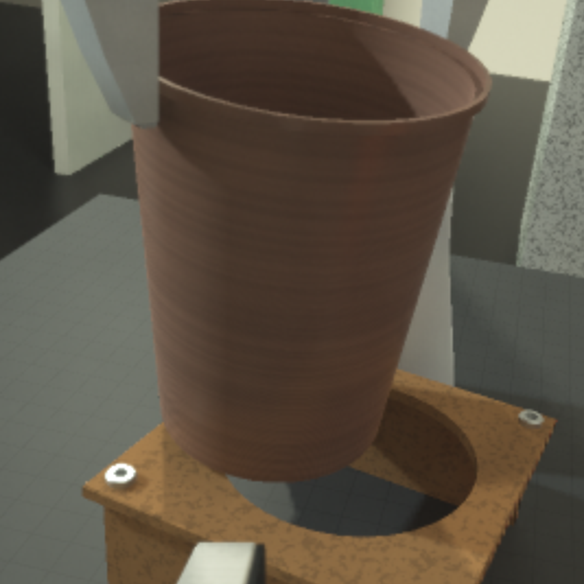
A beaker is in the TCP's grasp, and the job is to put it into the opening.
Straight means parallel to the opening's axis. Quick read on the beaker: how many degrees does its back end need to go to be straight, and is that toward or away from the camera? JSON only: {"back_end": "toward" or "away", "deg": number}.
{"back_end": "away", "deg": 6}
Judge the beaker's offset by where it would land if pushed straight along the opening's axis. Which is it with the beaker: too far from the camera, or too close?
Too far from the camera, 9 mm.
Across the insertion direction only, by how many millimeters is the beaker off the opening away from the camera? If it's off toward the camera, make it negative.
+9 mm
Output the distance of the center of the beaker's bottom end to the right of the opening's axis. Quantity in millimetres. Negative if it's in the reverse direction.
-18
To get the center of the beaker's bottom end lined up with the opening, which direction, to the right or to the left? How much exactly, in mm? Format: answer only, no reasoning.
18 mm right
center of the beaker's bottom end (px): (272, 404)
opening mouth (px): (349, 448)
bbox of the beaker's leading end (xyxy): [160, 341, 379, 482]
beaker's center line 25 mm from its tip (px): (281, 315)
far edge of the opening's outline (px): (350, 381)
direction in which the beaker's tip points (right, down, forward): [-0.14, 0.80, 0.58]
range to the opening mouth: 19.6 cm
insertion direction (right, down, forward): [-0.10, 0.87, 0.49]
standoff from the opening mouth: 4 mm
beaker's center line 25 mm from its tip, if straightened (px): (277, 308)
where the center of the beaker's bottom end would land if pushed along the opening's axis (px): (271, 418)
